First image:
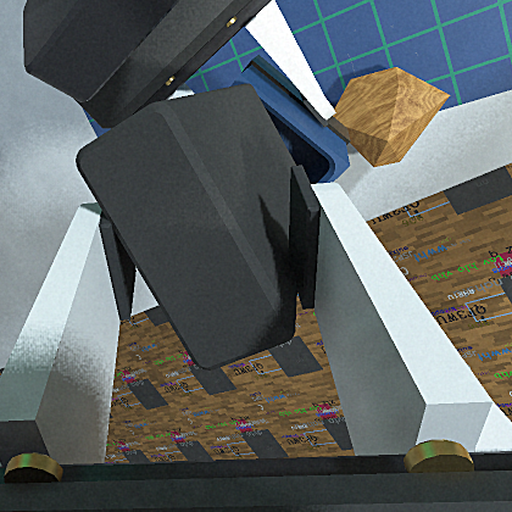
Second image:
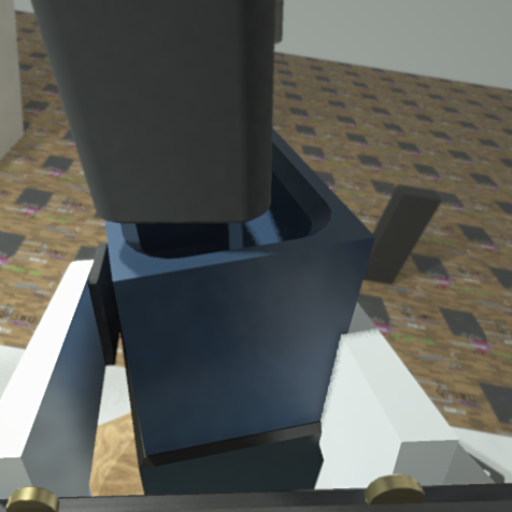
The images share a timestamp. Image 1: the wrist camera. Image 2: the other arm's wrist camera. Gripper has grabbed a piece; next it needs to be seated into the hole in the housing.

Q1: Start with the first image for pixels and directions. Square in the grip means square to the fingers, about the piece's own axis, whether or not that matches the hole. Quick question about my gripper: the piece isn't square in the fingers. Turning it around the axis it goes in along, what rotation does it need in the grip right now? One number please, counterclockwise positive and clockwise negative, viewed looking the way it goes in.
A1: -25.5°

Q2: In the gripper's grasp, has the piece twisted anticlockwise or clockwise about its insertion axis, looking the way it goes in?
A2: Anticlockwise

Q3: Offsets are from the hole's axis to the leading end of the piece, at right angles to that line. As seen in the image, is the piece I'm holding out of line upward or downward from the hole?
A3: upward

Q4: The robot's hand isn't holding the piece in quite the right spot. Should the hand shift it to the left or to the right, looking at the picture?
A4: It should shift it to the right.

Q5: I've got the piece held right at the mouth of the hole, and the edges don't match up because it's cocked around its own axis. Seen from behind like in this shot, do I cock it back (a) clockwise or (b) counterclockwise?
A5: b

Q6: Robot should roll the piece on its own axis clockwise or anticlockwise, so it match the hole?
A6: anticlockwise

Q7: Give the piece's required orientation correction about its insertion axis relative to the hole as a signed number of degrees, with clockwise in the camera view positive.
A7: -20.4°

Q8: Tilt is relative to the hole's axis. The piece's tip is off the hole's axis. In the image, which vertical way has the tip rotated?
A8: Down
